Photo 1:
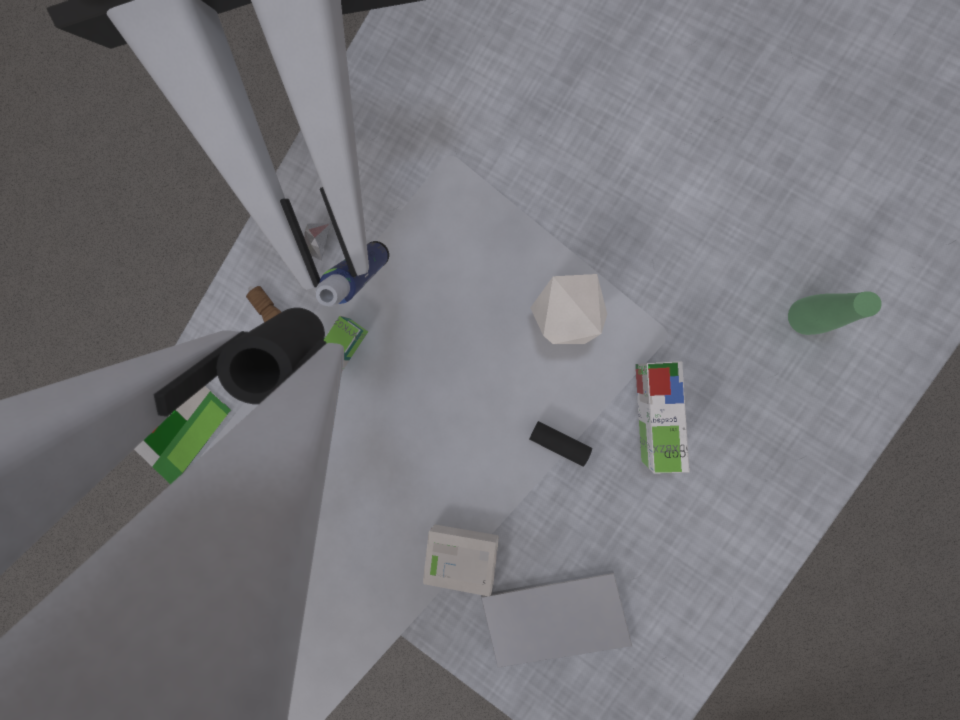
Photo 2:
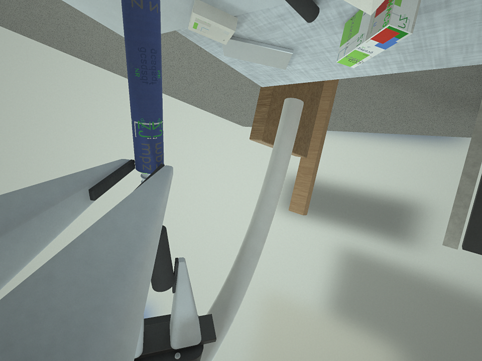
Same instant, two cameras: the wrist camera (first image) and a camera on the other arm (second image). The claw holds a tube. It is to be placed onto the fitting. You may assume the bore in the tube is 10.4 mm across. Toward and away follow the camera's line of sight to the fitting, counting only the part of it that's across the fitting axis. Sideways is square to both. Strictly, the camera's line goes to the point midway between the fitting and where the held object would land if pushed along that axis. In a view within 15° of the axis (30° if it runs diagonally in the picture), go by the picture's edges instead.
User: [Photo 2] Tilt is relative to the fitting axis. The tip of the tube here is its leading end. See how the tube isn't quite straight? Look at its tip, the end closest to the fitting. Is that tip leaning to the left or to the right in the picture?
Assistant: Left
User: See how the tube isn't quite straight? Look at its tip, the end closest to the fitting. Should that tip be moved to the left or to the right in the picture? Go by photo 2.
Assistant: Right
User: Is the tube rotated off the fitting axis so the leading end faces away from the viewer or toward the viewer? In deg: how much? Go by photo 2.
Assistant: 8 deg away
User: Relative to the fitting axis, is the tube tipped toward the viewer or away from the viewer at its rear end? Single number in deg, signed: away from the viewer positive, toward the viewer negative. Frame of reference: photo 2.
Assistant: -8
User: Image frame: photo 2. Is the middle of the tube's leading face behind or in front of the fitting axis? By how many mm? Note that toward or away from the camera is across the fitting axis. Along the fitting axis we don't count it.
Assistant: 4.3 mm behind
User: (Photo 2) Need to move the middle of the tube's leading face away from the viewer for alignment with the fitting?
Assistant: No
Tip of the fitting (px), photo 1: (326, 295)
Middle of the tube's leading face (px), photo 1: (298, 332)
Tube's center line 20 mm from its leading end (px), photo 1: (282, 346)
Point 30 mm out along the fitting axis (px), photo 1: (299, 318)
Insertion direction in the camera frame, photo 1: [-0.03, -0.37, 0.93]
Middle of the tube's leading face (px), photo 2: (153, 230)
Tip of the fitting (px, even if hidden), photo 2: (151, 193)
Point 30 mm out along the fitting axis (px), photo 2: (153, 234)
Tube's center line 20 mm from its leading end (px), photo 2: (158, 255)
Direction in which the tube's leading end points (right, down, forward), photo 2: [-0.01, -0.92, -0.38]
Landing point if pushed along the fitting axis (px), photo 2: (151, 189)
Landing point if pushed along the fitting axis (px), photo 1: (326, 307)
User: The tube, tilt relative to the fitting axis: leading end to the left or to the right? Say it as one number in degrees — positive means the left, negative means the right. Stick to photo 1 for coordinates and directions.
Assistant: 7
